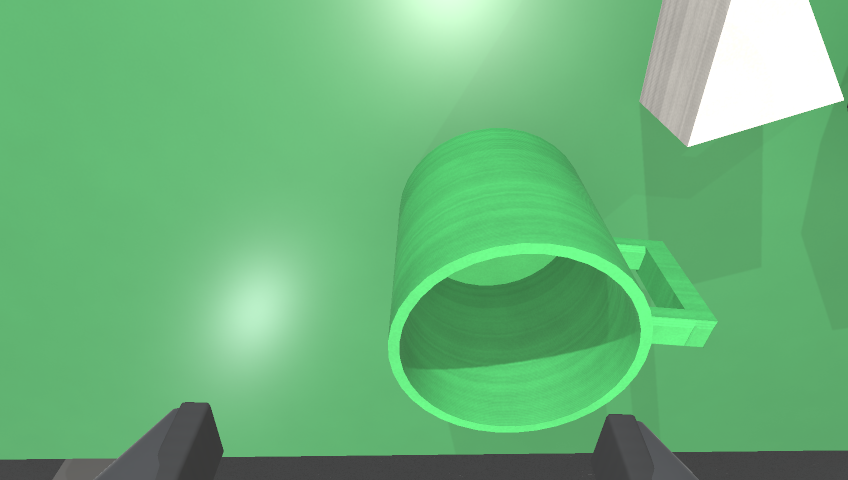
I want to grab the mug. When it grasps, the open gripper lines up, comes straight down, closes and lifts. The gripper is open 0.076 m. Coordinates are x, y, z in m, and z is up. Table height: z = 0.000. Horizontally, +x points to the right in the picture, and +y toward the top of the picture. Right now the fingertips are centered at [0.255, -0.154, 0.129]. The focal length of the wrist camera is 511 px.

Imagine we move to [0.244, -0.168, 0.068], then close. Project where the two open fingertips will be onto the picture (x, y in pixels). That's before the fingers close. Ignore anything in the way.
[257, 287] and [499, 294]

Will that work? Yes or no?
Yes

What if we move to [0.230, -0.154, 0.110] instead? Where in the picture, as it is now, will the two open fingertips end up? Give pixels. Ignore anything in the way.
[137, 355] and [466, 365]

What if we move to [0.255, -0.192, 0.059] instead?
[309, 324] and [522, 331]
